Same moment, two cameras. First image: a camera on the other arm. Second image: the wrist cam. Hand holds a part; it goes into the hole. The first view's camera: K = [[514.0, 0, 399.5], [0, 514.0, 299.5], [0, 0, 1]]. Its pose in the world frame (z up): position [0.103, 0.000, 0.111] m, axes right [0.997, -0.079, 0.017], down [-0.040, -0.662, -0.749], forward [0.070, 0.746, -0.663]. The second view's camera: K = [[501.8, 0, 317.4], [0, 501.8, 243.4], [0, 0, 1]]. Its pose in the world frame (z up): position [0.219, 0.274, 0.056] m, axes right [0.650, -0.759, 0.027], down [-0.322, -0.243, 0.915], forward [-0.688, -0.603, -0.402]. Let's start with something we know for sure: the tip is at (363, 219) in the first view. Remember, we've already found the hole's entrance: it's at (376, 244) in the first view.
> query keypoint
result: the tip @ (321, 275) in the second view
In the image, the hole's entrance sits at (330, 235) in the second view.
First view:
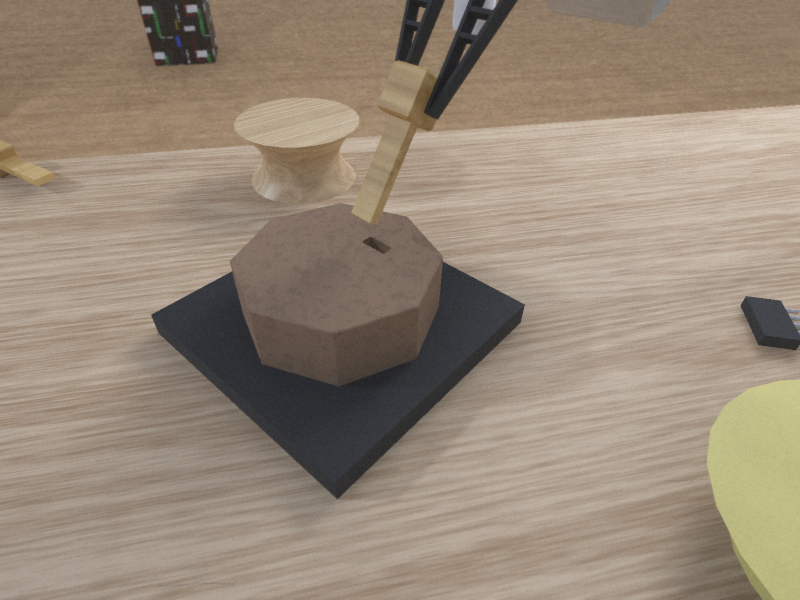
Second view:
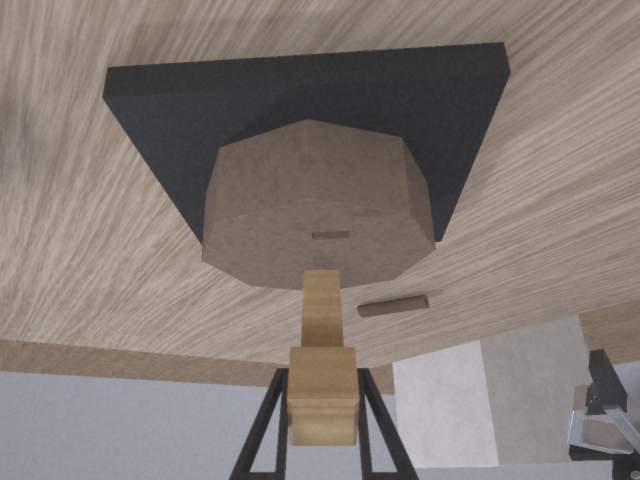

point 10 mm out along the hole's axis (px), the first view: (376, 224)
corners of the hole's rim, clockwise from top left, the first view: (361, 241), (370, 236), (392, 248), (383, 254)
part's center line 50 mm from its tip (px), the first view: (414, 94)
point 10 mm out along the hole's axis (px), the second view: (331, 263)
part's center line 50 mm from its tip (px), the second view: (322, 397)
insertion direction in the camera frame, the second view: [-0.03, -0.92, 0.40]
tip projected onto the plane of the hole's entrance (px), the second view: (320, 240)
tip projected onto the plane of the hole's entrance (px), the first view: (364, 245)

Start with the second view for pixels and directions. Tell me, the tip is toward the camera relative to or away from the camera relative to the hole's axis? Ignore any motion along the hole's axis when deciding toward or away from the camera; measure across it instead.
away

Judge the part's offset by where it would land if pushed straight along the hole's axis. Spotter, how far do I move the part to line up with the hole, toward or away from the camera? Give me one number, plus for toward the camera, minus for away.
+3.6 mm

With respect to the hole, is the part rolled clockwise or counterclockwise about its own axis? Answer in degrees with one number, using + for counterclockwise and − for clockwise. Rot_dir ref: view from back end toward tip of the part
-4

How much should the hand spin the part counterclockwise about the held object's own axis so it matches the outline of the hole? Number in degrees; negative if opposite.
4

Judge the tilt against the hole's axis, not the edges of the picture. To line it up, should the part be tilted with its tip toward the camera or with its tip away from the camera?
Tilt it 34° with its tip toward the camera.

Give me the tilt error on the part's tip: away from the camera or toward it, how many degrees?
Away from the camera, 34°
